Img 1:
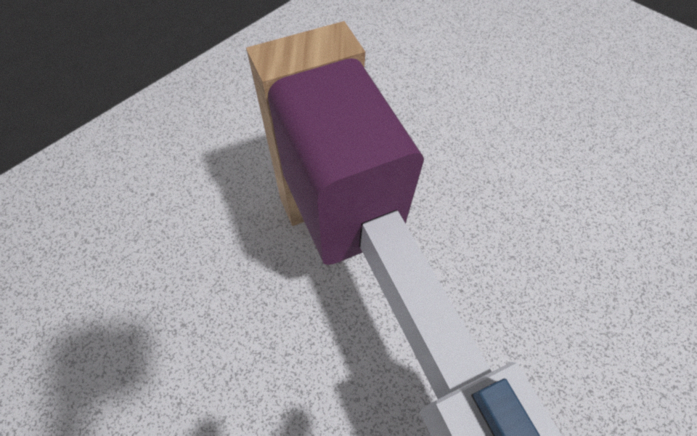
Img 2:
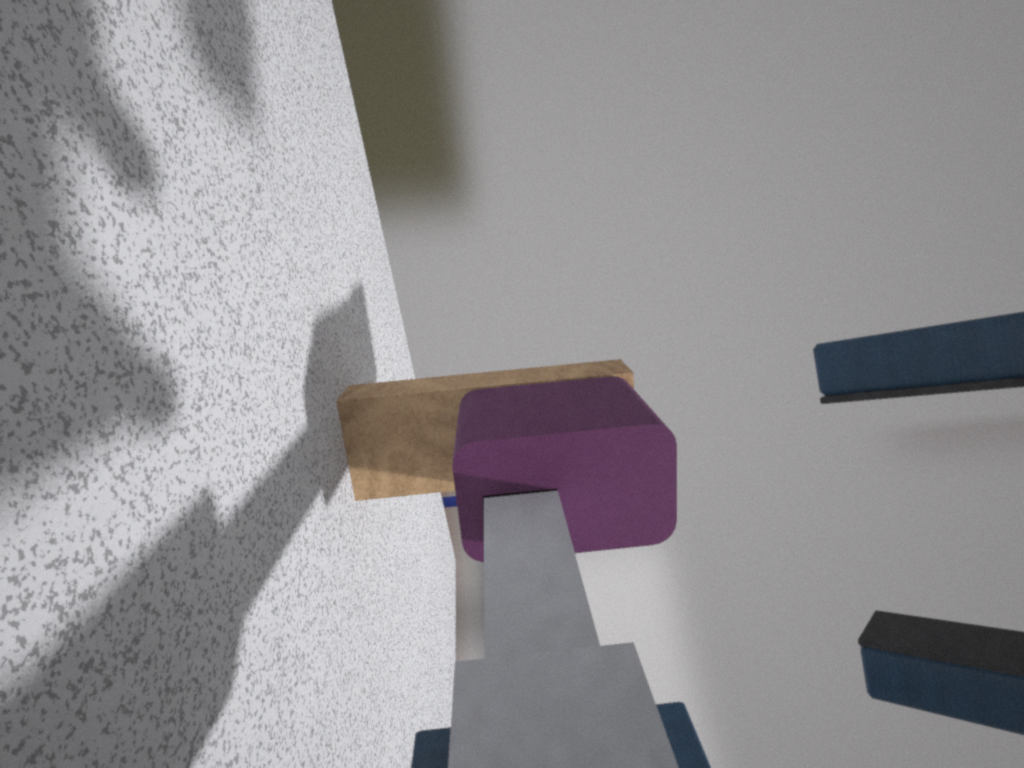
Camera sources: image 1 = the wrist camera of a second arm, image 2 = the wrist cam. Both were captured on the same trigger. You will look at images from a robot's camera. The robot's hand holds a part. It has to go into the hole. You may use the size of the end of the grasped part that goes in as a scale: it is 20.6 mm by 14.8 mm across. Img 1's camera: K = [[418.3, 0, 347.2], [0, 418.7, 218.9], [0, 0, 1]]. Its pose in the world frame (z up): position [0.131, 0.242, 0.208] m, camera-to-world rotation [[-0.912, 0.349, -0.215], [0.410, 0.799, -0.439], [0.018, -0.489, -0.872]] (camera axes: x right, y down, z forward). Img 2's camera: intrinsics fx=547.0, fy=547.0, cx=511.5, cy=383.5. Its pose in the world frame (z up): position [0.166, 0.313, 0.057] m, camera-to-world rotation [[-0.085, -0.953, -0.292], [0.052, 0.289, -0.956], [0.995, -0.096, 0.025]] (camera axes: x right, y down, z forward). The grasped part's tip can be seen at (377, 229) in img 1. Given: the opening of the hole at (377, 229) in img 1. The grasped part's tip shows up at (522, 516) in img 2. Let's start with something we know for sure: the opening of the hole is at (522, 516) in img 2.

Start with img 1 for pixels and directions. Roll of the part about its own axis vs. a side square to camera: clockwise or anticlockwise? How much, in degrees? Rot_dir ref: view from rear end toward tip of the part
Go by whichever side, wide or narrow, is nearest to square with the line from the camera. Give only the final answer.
17 degrees clockwise

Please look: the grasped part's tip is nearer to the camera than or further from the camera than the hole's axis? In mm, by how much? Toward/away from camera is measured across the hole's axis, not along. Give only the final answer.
0.1 mm nearer
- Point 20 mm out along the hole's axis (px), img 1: (400, 271)
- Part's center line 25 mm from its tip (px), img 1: (407, 283)
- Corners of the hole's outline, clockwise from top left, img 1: (361, 223), (397, 209), (391, 234), (358, 247)
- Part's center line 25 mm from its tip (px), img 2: (530, 571)
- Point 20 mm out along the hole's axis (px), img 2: (527, 558)
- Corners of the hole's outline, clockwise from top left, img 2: (482, 495), (557, 488), (560, 535), (487, 543)
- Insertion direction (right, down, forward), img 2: [-0.05, -0.29, 0.96]
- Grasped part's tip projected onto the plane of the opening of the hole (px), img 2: (522, 516)
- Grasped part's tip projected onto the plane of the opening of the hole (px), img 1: (377, 228)
